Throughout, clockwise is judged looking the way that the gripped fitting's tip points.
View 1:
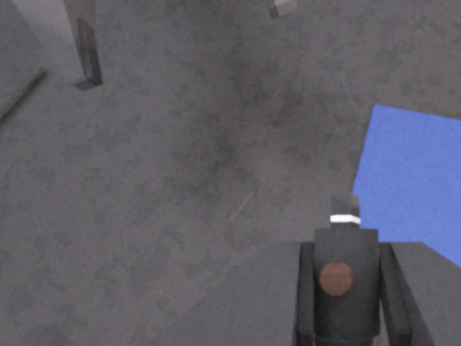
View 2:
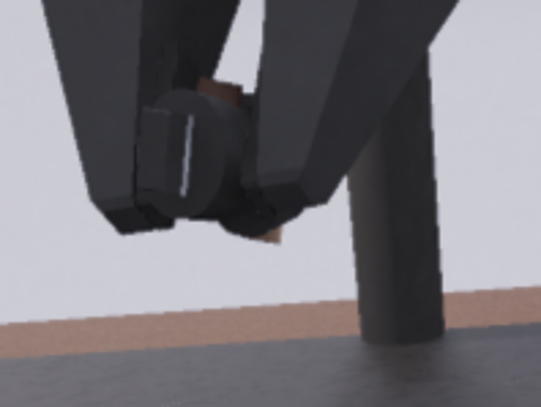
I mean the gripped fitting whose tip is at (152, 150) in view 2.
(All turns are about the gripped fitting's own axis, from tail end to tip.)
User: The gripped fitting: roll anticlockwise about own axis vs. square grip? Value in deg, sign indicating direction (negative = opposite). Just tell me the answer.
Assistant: 15.4
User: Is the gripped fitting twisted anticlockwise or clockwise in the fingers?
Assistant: Anticlockwise
